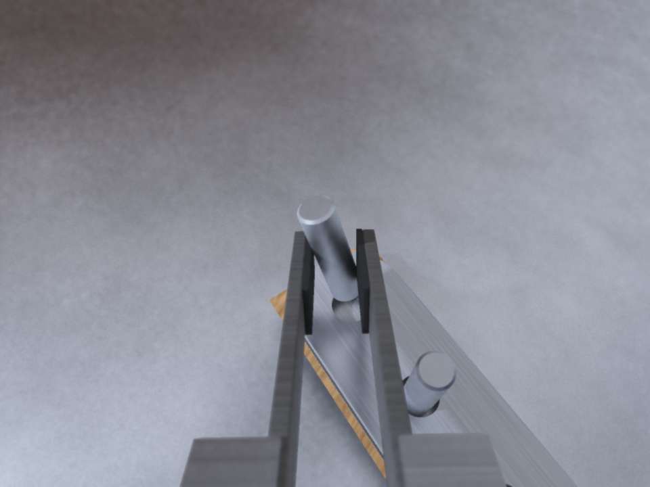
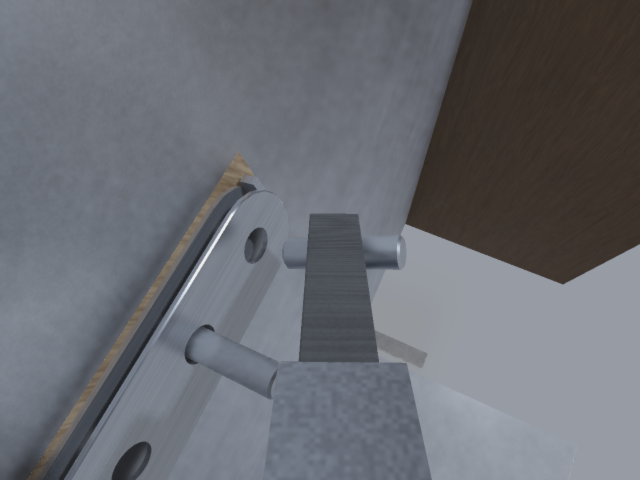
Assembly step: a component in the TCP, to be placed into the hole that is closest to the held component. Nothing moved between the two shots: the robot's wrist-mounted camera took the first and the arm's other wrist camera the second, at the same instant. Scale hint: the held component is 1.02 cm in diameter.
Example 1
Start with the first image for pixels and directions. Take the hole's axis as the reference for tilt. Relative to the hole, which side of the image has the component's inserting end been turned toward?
Right

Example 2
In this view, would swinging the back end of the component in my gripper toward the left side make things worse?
Yes

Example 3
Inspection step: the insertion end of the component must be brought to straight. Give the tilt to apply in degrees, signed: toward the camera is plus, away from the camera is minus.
-9.4°

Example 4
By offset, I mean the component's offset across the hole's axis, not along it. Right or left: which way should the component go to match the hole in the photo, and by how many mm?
Right, 1.4 mm
